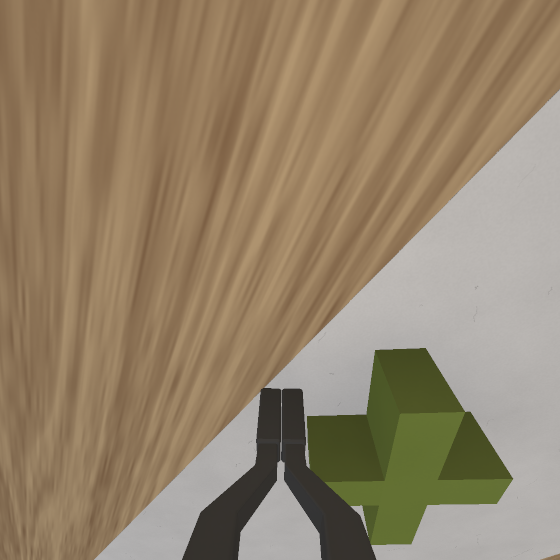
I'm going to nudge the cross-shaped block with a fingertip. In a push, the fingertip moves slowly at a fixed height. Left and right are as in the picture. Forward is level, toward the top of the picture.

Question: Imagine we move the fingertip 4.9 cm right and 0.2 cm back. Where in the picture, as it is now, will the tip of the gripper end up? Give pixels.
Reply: (415, 403)

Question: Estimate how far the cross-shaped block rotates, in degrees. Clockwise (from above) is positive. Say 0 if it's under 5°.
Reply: 25

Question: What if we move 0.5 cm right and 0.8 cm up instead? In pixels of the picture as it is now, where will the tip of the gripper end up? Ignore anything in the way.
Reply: (295, 419)

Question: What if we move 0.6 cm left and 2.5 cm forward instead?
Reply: (261, 347)
